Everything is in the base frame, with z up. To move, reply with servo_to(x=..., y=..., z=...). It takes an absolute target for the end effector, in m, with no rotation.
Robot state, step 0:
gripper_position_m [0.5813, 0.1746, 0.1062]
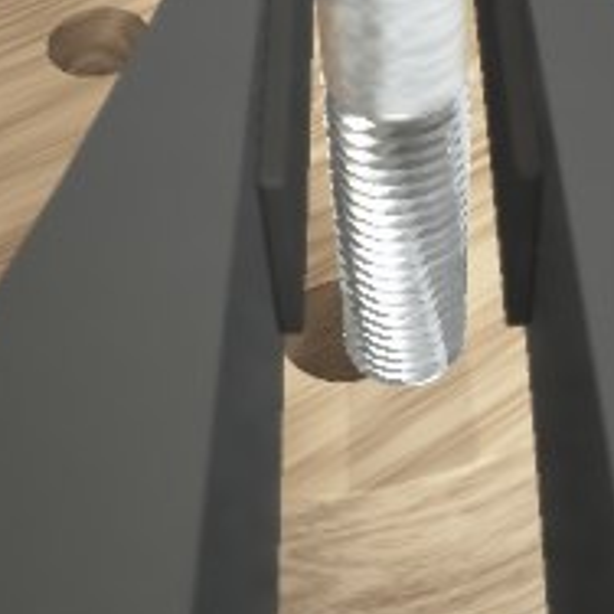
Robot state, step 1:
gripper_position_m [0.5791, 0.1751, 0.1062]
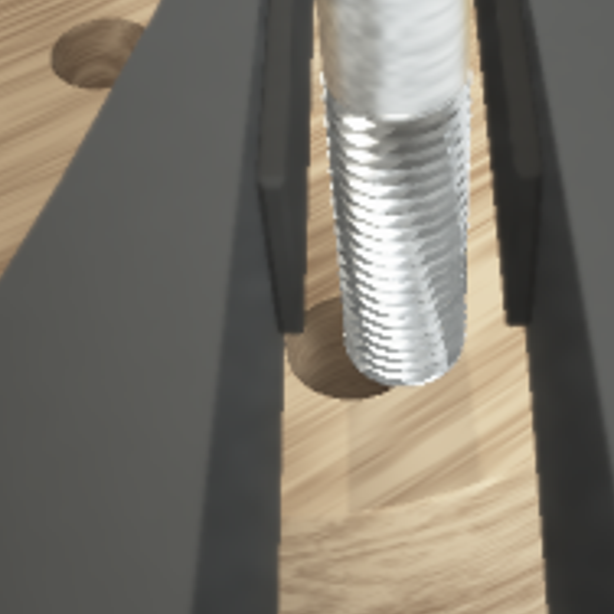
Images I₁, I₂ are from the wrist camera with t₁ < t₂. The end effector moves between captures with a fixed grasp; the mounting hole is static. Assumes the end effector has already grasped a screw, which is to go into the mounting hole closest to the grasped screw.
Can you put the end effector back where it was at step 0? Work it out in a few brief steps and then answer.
Now at [0.5791, 0.1751, 0.1062]
Move by [0.0022, -0.0005, 0.0000]
x: 0.5791 + 0.0022 = 0.5813
y: 0.1751 - 0.0005 = 0.1746
z: 0.1062 + 0.0000 = 0.1062
=> servo_to(x=0.5813, y=0.1746, z=0.1062)
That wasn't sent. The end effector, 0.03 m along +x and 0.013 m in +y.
servo_to(x=0.6091, y=0.1881, z=0.1062)
